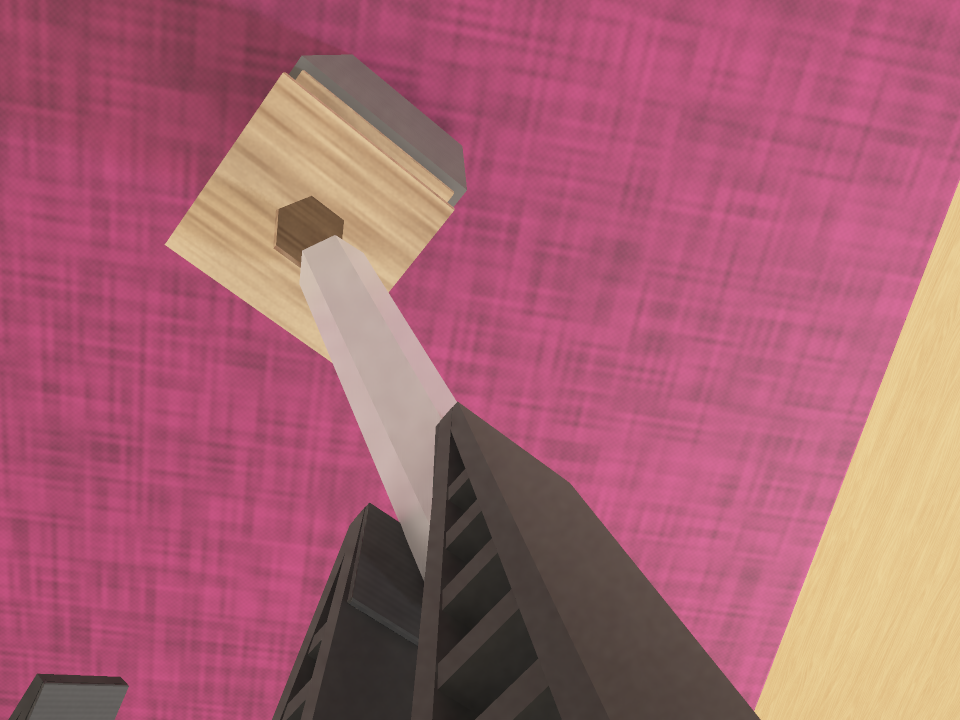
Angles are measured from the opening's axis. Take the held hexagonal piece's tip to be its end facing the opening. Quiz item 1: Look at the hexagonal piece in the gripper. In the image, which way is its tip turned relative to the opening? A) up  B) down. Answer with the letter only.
A

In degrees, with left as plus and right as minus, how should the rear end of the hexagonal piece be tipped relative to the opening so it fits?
+19°

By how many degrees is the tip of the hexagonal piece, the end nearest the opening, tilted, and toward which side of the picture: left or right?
19° to the left

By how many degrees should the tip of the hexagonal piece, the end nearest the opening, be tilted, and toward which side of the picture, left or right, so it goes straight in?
19° to the right

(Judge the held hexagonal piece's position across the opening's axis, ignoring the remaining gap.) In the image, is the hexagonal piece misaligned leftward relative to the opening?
No

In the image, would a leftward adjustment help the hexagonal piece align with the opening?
Yes

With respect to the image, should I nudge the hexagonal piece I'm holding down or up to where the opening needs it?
up

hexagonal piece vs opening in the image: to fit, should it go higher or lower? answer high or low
high
